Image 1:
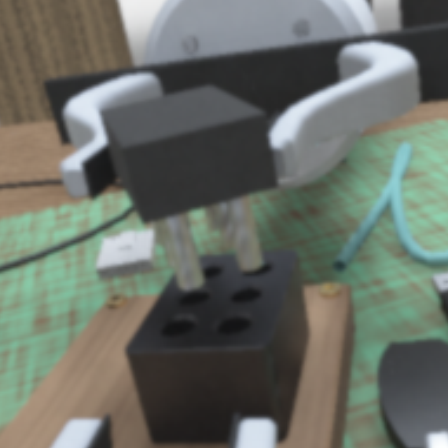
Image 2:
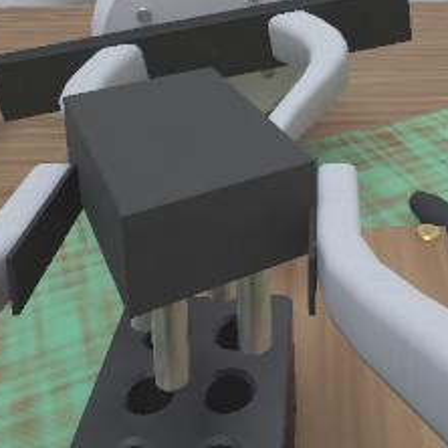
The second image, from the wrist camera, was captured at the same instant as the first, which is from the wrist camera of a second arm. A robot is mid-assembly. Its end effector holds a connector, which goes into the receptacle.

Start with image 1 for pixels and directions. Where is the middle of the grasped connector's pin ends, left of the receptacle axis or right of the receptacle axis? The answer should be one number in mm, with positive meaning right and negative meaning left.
-1.0
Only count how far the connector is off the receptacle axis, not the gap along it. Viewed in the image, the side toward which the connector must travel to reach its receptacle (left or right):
Right
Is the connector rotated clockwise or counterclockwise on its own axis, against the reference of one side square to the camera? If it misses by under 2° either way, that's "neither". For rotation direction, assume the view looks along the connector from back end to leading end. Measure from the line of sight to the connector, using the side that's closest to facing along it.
Counterclockwise
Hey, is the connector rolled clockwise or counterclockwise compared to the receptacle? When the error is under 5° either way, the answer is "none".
Counterclockwise
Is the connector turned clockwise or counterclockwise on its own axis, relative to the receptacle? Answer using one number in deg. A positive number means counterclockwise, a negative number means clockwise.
30
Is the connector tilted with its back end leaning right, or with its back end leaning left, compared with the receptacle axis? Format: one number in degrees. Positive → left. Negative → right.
1
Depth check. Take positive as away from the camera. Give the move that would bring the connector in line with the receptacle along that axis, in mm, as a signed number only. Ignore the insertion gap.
+3.4
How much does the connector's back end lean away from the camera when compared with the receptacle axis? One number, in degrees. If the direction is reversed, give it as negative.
0
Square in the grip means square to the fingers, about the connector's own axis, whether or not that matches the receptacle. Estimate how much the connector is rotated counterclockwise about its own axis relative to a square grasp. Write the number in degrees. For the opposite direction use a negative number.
30
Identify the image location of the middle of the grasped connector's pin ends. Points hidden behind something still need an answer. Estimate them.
[206, 252]
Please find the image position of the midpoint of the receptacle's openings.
[219, 294]
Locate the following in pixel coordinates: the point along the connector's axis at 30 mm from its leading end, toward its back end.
[173, 112]
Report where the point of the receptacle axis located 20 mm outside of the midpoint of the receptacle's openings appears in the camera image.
[202, 211]
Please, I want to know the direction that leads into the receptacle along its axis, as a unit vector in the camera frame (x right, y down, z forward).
[0.14, 0.91, 0.39]
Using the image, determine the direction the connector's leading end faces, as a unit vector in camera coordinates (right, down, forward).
[0.15, 0.91, 0.39]
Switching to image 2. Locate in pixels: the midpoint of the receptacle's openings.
[188, 390]
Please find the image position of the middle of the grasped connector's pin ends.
[186, 305]
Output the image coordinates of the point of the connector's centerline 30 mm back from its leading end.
[177, 125]
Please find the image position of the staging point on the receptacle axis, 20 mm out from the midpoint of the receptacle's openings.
[180, 276]
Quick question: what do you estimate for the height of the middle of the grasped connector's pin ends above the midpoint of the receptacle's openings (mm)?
12.2 mm
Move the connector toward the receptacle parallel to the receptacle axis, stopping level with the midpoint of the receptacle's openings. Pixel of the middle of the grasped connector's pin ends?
[191, 372]
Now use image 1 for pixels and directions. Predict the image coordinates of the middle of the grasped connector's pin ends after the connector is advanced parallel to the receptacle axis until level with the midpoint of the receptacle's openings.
[217, 302]
